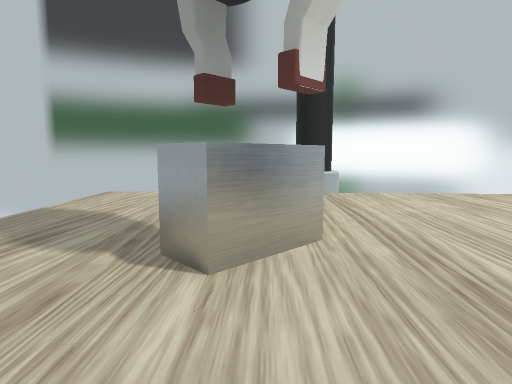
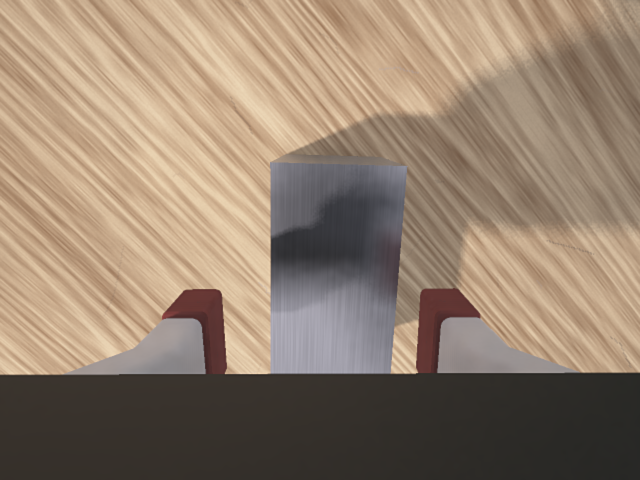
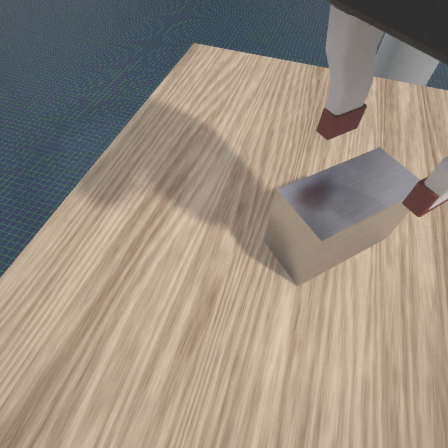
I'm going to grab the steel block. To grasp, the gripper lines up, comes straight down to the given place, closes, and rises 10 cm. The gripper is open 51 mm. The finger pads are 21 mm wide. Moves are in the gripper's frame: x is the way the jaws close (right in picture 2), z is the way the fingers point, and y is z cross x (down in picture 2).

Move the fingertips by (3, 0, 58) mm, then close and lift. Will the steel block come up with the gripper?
Yes

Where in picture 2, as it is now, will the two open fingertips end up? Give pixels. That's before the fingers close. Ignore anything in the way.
(264, 265) and (391, 264)

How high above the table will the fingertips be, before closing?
22 mm

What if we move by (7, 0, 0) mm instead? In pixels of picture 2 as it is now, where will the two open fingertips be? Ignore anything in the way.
(249, 330) and (442, 330)

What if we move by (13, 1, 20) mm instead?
(282, 304) and (445, 304)

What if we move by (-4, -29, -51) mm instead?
(84, 308) and (492, 307)
